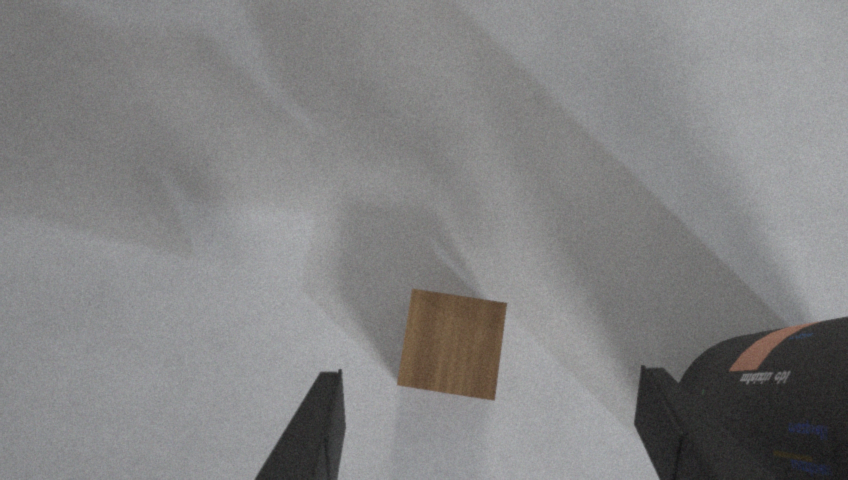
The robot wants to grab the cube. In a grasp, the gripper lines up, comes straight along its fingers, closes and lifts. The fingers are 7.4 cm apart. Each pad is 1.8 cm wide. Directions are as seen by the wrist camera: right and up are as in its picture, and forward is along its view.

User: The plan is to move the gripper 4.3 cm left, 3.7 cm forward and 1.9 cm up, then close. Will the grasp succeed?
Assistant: No.

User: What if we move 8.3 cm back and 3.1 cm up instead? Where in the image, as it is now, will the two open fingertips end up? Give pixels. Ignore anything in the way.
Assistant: (267, 314) and (842, 307)

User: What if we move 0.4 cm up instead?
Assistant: (344, 381) and (637, 377)

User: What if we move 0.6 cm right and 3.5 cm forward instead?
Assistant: (377, 372) and (620, 369)

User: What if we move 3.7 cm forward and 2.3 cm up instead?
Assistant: (358, 296) and (599, 293)
